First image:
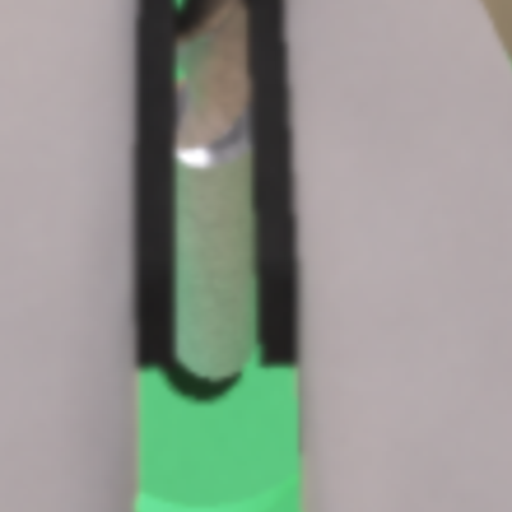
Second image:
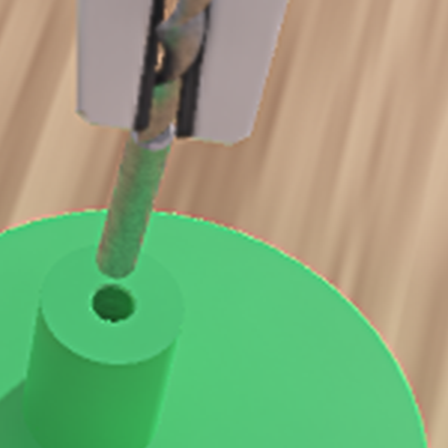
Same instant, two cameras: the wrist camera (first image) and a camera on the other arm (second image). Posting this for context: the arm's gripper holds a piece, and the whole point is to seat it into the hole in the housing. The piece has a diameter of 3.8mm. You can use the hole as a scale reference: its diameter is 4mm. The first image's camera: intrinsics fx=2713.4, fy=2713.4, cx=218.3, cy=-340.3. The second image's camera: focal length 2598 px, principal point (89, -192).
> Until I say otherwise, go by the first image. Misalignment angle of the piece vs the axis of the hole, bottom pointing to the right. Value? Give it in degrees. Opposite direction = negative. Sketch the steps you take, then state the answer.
Bottom at (215, 339)
30 mm back along its center line: (210, 71)
If it were straight, that would be at (226, 235)
The difference has a component of 16.3 px to the left
At about 28.12 px/mm, that's 16.3 / 28.12 = 0.6 mm
Its top leans asin(0.6 / 30) = 1° that way, so its bottom points to the right
Answer: 1

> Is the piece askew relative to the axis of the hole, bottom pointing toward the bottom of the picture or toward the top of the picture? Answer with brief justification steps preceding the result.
Bottom at (215, 339)
30 mm back along its center line: (210, 71)
If it were straight, that would be at (226, 235)
The difference has a component of 167.0 px toward the top of the picture
At about 28.1 px/mm, that's 167.0 / 28.1 = 5.9 mm
Its top leans asin(5.9 / 30) = 11° that way, so its bottom points toward the bottom of the picture
Answer: down
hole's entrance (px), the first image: (203, 355)
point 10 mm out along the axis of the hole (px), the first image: (205, 329)
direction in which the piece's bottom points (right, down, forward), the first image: [0.01, 0.53, 0.85]
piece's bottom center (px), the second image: (115, 261)
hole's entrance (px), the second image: (112, 302)
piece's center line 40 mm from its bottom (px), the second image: (175, 46)
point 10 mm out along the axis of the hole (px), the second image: (125, 238)
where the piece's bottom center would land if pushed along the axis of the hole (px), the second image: (107, 302)
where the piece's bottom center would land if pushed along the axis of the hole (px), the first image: (213, 356)

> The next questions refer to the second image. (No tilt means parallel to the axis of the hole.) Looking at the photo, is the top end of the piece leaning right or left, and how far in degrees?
Right, 2°
